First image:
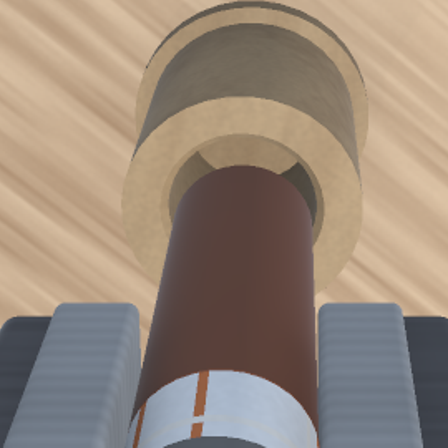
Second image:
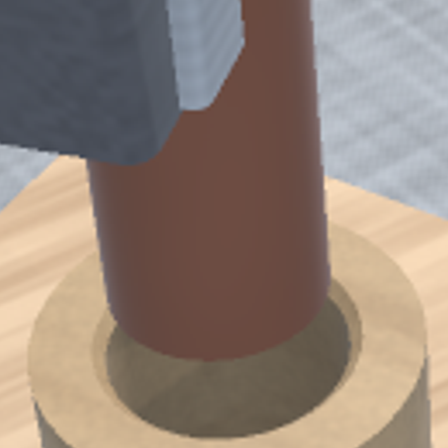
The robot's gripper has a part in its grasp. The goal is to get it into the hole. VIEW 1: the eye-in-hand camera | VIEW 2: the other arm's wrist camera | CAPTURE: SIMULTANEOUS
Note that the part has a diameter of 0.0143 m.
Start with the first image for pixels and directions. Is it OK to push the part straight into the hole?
Yes. It's lined up and straight, so push it straight in.
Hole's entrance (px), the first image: (242, 209)
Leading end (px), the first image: (243, 227)
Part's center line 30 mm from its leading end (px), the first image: (226, 410)
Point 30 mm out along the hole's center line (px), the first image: (223, 379)
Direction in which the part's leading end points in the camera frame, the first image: [-0.01, -0.26, 0.97]
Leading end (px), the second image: (219, 286)
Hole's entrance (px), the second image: (227, 340)
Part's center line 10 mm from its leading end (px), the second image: (205, 166)
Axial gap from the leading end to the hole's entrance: 4.5 mm
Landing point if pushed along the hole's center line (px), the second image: (224, 336)
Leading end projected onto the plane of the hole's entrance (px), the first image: (245, 207)
